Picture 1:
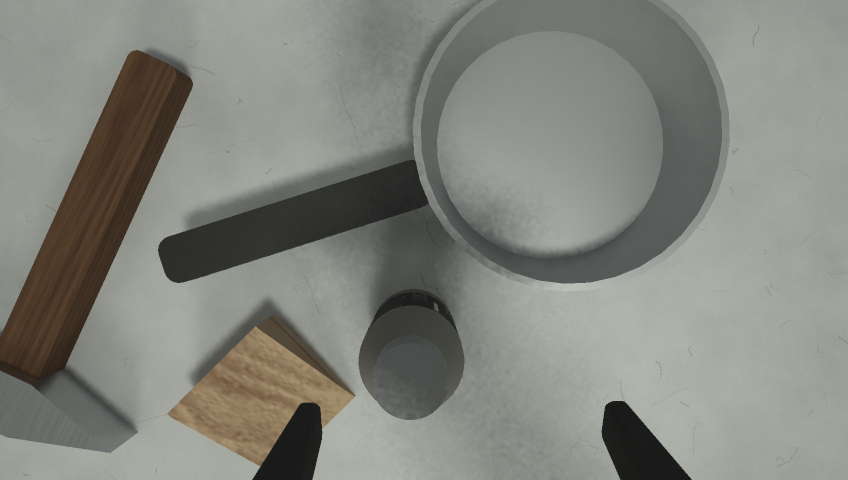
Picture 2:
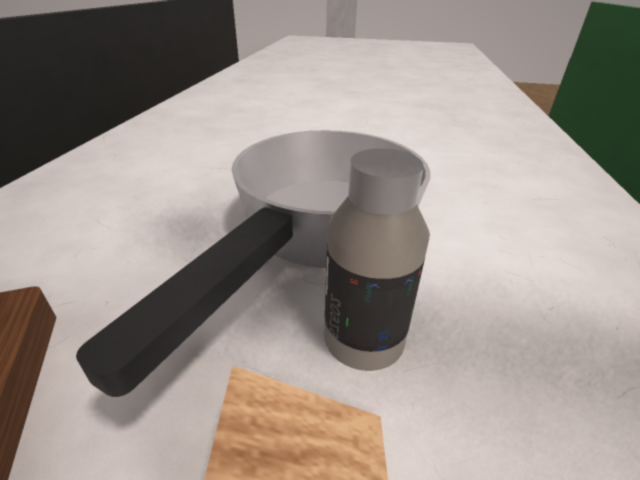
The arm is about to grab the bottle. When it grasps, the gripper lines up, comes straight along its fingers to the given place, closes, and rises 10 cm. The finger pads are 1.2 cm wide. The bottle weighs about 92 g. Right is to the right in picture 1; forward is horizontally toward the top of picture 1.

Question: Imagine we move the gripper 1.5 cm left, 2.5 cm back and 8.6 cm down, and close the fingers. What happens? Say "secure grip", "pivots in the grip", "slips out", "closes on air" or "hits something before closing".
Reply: slips out
